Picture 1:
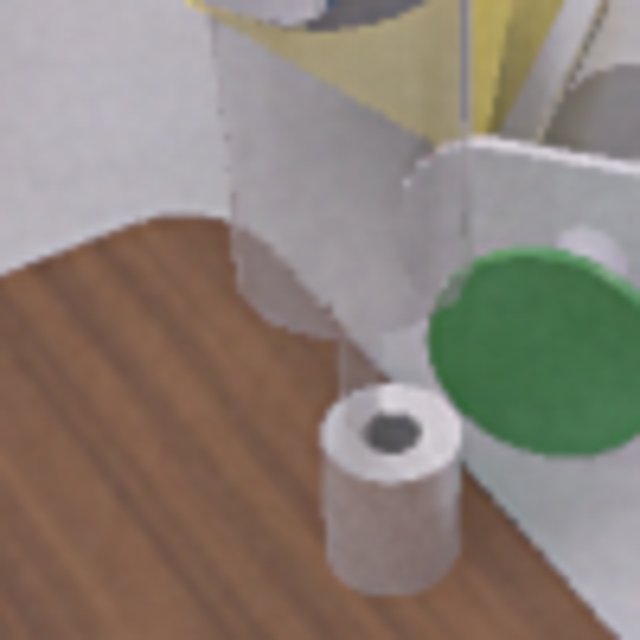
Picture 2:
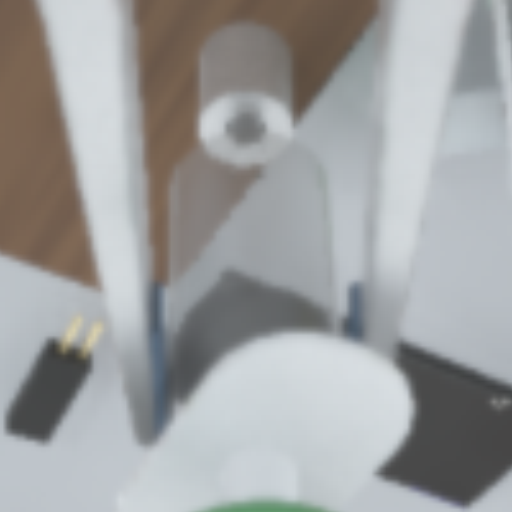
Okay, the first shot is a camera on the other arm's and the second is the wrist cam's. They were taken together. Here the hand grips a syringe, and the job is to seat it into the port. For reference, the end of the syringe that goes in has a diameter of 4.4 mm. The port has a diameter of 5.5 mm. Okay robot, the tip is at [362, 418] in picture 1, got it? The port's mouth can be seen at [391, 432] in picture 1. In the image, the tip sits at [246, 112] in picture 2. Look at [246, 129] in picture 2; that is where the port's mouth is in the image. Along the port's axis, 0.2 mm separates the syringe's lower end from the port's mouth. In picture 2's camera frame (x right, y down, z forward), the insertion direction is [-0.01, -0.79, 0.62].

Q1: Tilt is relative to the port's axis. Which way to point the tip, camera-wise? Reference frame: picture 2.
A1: Toward the camera.
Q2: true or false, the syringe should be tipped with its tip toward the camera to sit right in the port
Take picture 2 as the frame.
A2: true
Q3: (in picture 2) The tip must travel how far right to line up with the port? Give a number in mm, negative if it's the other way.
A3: -0.1
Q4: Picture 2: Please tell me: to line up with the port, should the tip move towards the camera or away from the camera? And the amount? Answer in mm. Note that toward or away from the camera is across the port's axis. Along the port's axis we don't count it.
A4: away, 3.1 mm
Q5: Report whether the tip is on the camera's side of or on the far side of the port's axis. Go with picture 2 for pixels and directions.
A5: camera's side
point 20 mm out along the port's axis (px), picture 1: [392, 246]
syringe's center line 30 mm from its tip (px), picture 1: [345, 115]
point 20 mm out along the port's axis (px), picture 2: [246, 236]
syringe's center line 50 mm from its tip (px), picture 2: [255, 391]
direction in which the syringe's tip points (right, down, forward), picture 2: [-0.02, -0.75, 0.66]
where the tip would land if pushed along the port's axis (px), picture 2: [246, 111]
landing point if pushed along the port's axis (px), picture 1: [362, 420]
